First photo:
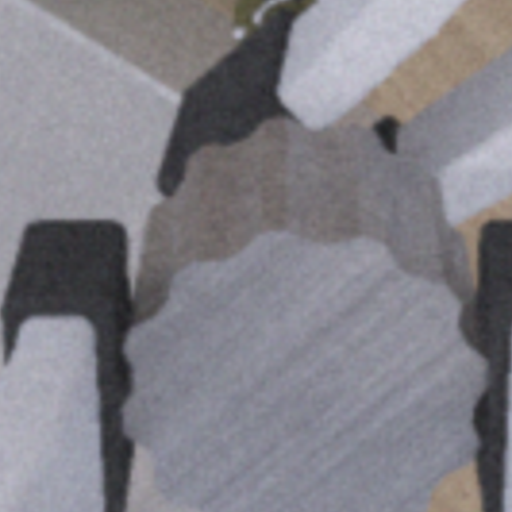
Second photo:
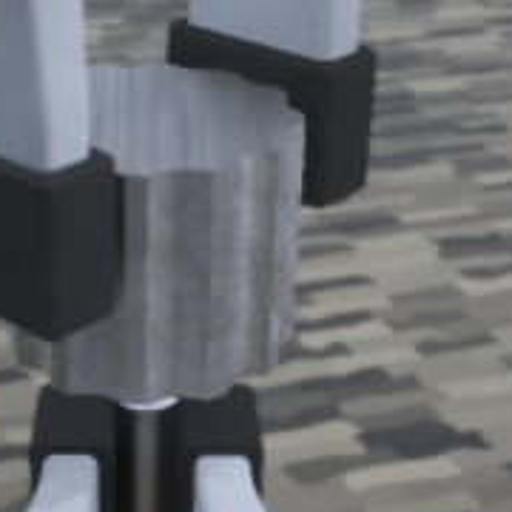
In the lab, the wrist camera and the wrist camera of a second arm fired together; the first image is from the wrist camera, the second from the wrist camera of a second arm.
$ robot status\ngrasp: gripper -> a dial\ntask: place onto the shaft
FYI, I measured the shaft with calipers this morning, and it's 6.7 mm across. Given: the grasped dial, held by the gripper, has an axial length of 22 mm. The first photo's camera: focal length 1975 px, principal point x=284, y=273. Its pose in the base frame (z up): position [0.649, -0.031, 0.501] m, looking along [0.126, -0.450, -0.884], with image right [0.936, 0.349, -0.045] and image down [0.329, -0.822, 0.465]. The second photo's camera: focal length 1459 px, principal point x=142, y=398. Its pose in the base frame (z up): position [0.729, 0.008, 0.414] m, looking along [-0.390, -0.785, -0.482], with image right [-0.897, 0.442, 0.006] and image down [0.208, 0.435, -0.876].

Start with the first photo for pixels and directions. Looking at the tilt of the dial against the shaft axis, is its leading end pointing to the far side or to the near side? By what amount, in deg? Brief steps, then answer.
Leading end at x=302, y=269
20 mm back along its center line: x=303, y=384
If it were straight, that would be at x=303, y=384
The difference has a component of 0.6 px to the far side
At about 11.5 px/mm, that's 0.6 / 11.5 = 0.1 mm
Its tail end leans asin(0.1 / 20) = 0° that way
Final answer: 0°

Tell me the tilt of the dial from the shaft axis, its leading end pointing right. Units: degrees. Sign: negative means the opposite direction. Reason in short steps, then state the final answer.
Leading end at x=302, y=269
20 mm back along its center line: x=303, y=384
If it were straight, that would be at x=303, y=384
The difference has a component of 0.4 px right
At about 13.15 px/mm, that's 0.4 / 13.15 = 0.0 mm
Its tail end leans asin(0.0 / 20) = 0° that way
Final answer: 0

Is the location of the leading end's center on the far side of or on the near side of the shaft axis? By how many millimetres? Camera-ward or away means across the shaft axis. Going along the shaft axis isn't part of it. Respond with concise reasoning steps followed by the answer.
The first photo: leading end at x=302, y=269, shaft at x=282, y=244
The second photo: leading end at x=147, y=329, shaft at x=146, y=392
Let g be the gap along the axis, d the offset away from the first photo's camera, and s the offset to the right in the first photo
s ≈ 1.8 mm
In the first photo it looks 2.1 mm out along the axis: 0.42 g + 0.91 d - 0.01 s = 2.1
In the second photo it looks 6.1 mm out along the axis: 0.85 g + 0.36 d - 0.38 s = 6.1
Solving: g = 8.7 mm, d = -1.7 mm
Final answer: 1.7 mm to the near side

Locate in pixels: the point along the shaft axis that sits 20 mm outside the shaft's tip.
x=280, y=350

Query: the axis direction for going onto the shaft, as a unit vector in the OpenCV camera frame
[0.01, -0.44, 0.90]

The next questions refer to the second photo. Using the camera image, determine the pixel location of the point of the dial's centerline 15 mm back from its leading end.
x=147, y=186

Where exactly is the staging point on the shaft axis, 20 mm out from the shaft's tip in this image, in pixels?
x=147, y=212

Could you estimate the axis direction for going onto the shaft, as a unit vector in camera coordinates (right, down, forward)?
[0.00, 0.85, 0.52]

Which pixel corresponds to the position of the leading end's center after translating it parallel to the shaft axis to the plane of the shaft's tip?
x=146, y=405

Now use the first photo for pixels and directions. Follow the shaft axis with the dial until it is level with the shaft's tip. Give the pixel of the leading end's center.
x=302, y=226
